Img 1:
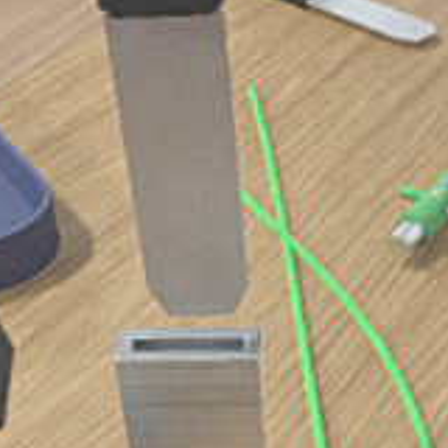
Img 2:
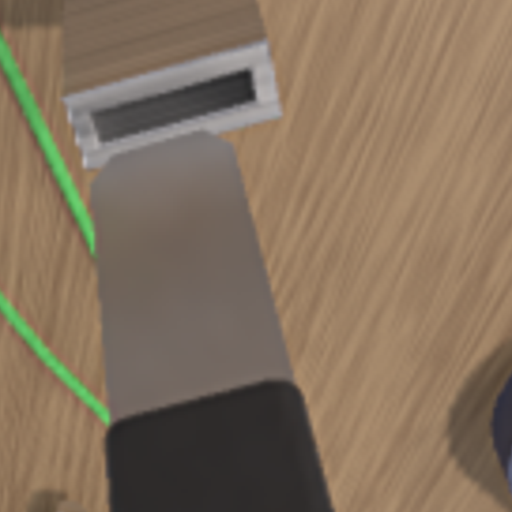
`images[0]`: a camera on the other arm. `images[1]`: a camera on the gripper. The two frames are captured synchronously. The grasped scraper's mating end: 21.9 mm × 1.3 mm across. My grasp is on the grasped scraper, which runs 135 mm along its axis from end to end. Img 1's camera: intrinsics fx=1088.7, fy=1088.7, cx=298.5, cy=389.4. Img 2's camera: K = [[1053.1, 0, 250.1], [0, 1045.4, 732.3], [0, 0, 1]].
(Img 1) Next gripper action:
Shift the grasped scraper 3.5 mm to the left. Then guide it straight in.
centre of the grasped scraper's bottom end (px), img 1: (201, 315)
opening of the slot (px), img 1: (188, 342)
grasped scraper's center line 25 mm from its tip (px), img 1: (189, 217)
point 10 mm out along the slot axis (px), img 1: (184, 306)
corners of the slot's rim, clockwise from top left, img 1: (133, 336), (245, 334), (244, 348), (130, 349)
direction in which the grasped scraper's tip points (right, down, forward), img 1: [0.04, 0.76, 0.65]
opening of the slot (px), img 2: (174, 108)
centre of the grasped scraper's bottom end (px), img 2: (157, 143)
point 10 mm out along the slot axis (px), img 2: (177, 138)
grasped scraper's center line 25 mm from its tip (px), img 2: (172, 228)
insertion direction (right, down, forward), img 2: [-0.10, -0.80, 0.59]
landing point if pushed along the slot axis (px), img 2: (155, 125)
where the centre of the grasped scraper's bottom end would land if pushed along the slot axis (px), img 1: (203, 337)
